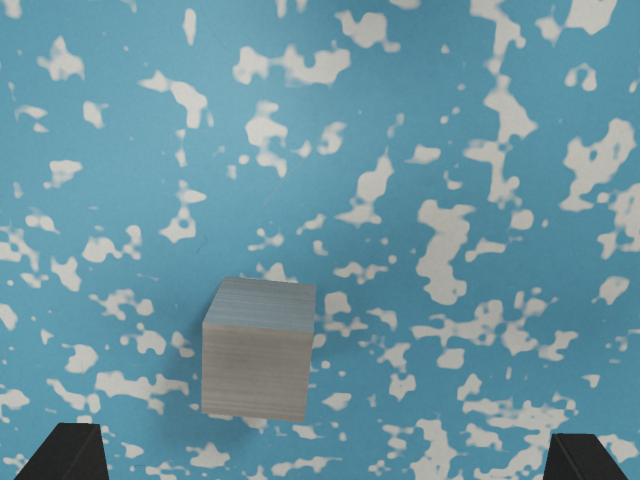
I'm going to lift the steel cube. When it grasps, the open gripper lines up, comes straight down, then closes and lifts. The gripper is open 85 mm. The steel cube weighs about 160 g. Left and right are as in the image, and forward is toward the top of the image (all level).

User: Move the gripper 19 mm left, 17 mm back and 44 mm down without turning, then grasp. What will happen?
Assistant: It's held firmly, and lifts cleanly.

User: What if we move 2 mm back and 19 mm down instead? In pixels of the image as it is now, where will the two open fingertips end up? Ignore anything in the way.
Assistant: (142, 409) and (508, 417)

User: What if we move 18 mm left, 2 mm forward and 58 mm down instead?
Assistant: (128, 312) and (407, 316)
